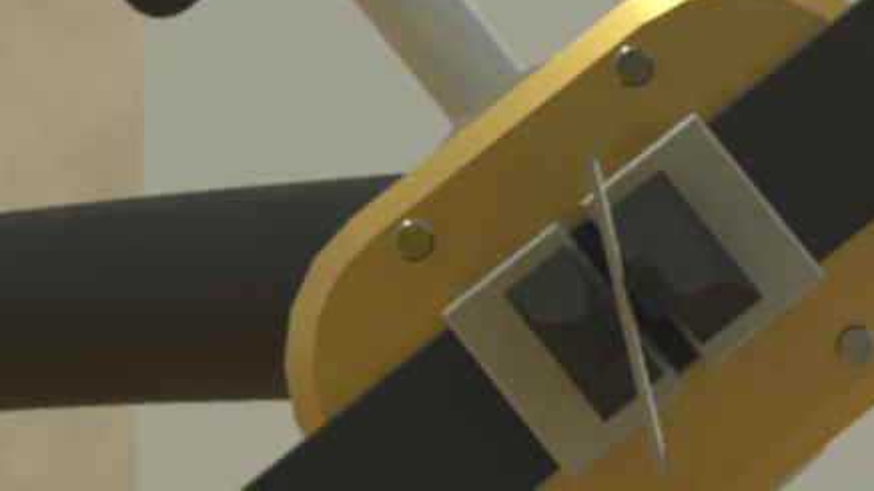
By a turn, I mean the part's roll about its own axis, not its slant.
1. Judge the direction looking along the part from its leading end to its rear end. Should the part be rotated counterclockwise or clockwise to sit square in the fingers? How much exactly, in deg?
counterclockwise, 25.7°
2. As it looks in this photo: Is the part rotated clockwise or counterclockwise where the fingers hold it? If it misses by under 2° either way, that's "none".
clockwise
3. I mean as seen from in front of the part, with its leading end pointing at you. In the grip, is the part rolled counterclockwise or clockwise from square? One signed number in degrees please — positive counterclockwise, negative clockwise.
-25.7
